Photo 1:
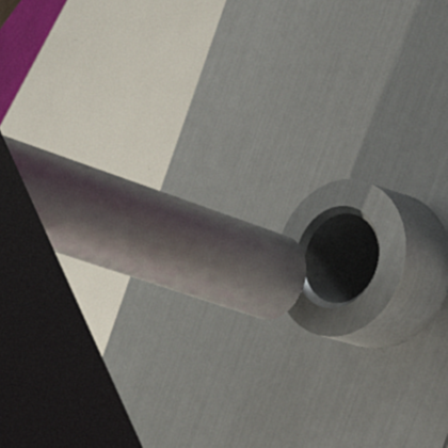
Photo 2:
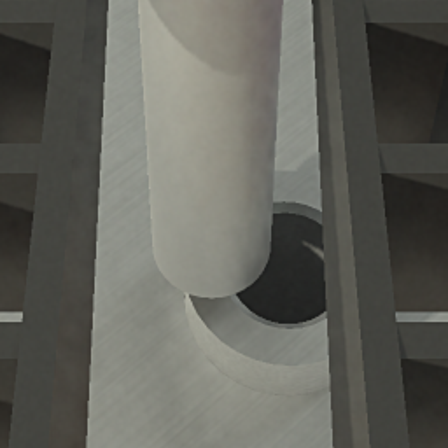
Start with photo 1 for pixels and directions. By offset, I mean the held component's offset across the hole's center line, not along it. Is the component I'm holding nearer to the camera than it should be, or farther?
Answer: It's farther than it should be.

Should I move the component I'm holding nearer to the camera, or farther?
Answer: I should move it nearer.

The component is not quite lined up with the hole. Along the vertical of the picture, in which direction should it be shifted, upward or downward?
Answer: Upward

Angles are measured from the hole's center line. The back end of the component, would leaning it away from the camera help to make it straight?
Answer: No

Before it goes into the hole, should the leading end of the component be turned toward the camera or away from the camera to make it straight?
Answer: away

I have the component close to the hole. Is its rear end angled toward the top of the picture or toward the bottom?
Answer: Top
